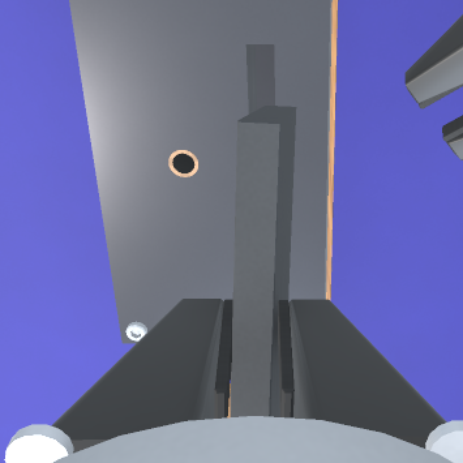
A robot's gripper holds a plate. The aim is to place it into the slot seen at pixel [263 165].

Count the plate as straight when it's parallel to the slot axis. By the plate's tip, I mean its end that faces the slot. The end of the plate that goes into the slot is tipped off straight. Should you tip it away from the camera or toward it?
toward
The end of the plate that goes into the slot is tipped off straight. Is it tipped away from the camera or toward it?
away
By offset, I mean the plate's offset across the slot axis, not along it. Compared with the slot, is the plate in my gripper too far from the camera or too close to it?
It's too far from the camera.
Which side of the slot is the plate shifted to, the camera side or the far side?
The far side, 0.6 mm.
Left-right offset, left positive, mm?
-7.6 mm
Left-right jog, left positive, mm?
7.6 mm
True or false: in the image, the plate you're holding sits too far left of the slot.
False
